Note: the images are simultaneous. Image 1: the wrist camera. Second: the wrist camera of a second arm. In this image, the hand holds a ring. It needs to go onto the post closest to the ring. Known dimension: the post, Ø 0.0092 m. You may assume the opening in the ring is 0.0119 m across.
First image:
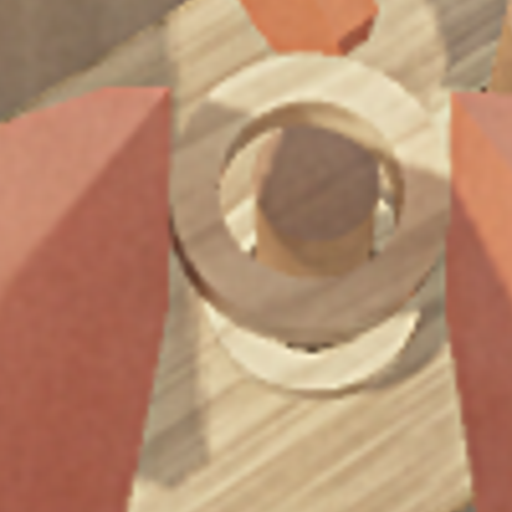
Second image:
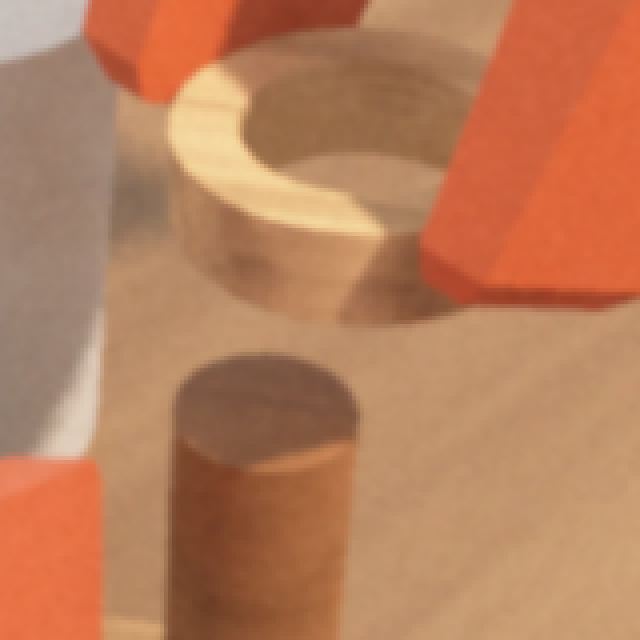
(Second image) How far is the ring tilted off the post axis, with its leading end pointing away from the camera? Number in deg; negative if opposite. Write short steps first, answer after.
Leading end at (362, 220)
10 mm back along its center line: (366, 38)
If it were straight, that would be at (377, 44)
The difference has a component of 5.4 px away from the camera
At about 11.83 px/mm, that's 5.4 / 11.83 = 0.5 mm
Its upper end leans asin(0.5 / 10) = 3° that way, so its leading end points towards the camera
Answer: -3
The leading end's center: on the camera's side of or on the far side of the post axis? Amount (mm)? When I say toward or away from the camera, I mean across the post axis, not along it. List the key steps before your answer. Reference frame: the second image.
The second image: leading end at (362, 220), post at (266, 411)
The first image: leading end at (305, 210), post at (316, 178)
Let g be the gap along the axis, d the offset away from the second image's camera, and s the offset to the right in the second image
s ≈ 3.9 mm
In the second image it looks 9.5 mm out along the axis: 0.77 g + 0.64 d - 0.01 s = 9.5
In the first image it looks -2.1 mm out along the axis: 0.29 g - 0.7 d - 0.65 s = -2.1
Solving: g = 9.6 mm, d = 3.4 mm
Answer: Far side, 3.4 mm
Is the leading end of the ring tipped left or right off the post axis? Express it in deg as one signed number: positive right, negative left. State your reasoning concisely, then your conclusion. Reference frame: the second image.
Leading end at (362, 220)
10 mm back along its center line: (366, 38)
If it were straight, that would be at (377, 44)
The difference has a component of 10.7 px left
At about 21.77 px/mm, that's 10.7 / 21.77 = 0.5 mm
Its upper end leans asin(0.5 / 10) = 3° that way, so its leading end points right
Answer: +3
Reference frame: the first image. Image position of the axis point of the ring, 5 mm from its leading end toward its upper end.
(311, 189)
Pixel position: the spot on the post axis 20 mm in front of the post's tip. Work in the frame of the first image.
(318, 86)
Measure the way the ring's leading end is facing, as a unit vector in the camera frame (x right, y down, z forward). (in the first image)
[-0.07, 0.34, 0.94]
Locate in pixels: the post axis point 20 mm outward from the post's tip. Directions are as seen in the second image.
(288, 69)
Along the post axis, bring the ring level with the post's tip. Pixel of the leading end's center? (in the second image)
(348, 374)
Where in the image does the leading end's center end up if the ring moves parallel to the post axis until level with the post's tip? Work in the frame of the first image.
(305, 248)
